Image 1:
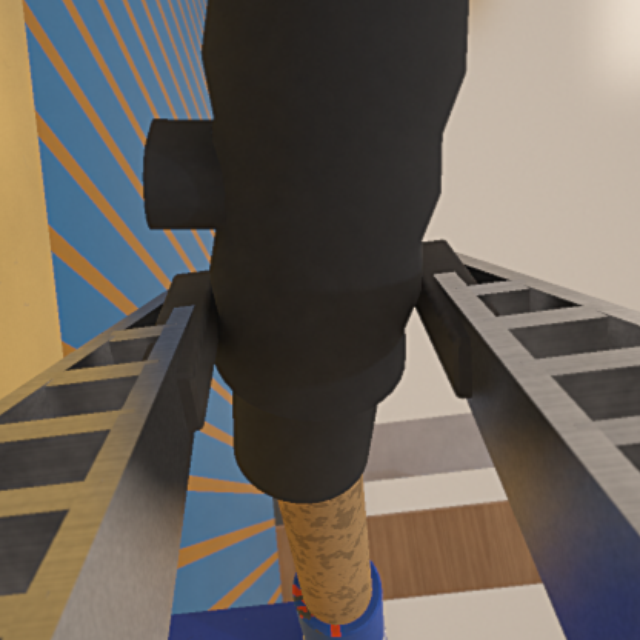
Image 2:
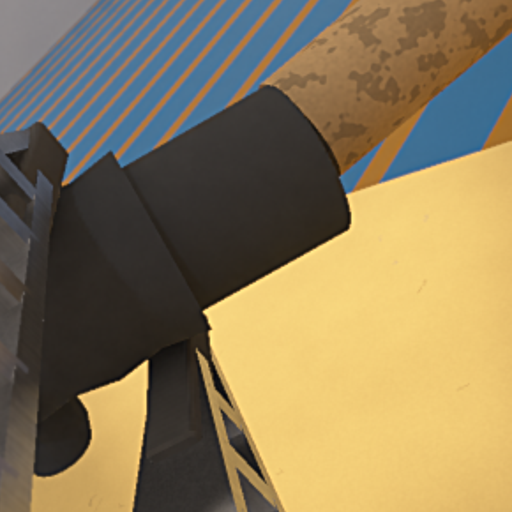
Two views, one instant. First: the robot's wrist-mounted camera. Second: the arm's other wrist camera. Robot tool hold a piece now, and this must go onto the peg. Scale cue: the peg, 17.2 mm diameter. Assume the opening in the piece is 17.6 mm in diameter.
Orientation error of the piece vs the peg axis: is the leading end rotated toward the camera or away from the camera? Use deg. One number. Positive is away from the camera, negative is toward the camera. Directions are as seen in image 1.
-5
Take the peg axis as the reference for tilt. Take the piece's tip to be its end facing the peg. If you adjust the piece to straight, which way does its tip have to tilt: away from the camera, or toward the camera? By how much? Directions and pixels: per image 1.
Away from the camera, 5 degrees
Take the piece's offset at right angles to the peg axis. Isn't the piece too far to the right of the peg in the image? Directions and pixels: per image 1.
No
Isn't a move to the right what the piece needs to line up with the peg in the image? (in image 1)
Yes
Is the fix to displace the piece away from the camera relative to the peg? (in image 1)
Yes
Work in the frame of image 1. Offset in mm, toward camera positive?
4.4 mm
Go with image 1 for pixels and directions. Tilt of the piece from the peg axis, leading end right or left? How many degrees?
Left, 10 deg
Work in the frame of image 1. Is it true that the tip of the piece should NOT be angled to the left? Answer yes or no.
yes
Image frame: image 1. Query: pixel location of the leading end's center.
(300, 445)
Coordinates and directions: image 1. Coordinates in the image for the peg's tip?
(309, 428)
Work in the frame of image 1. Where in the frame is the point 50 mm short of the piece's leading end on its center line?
(322, 182)
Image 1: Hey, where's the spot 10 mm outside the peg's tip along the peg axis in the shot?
(304, 394)
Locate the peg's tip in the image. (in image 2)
(298, 132)
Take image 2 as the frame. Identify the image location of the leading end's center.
(306, 157)
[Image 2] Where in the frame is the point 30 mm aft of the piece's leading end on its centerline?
(116, 265)
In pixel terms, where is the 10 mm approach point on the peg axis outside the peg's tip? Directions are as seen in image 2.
(243, 178)
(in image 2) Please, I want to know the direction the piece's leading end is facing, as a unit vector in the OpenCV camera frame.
[0.87, -0.49, -0.06]
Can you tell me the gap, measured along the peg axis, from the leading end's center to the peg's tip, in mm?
2.2 mm
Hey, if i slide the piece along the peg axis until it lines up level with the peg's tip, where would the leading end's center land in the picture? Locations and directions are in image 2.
(319, 147)
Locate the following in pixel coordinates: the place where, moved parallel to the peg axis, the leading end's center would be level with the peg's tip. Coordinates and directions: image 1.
(302, 452)
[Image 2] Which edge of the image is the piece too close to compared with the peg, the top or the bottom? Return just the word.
bottom
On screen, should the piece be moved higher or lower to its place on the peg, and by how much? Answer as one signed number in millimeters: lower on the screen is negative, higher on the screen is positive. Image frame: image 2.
+3.5 mm
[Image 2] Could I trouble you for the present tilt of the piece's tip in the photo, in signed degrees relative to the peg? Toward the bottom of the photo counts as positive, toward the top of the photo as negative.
+11°
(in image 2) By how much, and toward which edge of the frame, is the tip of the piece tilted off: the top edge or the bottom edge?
11° toward the bottom edge
